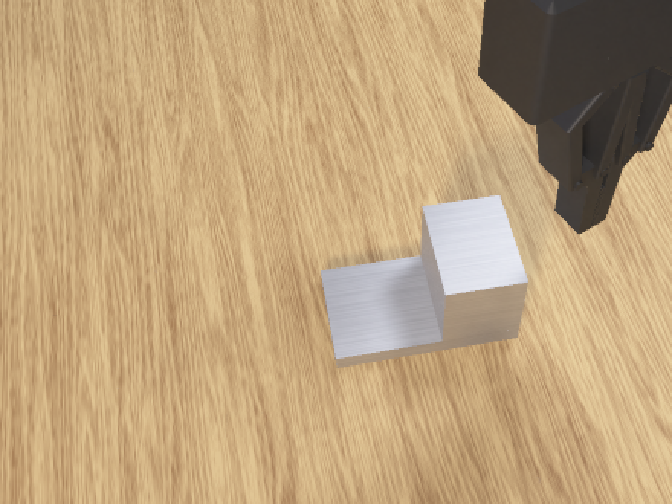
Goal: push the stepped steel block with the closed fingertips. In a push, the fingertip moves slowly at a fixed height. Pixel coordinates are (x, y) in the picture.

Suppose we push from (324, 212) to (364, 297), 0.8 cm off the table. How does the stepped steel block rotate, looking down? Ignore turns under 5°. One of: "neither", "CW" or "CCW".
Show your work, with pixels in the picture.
In the picture, it goes mostly down.
The center of mass is at (452, 280). Projected to the push's height, it's at (451, 295).
The push's line passes left of the center of mass.
Pushing down, left of the center of mass, turns it counterclockwise.
Answer: CCW
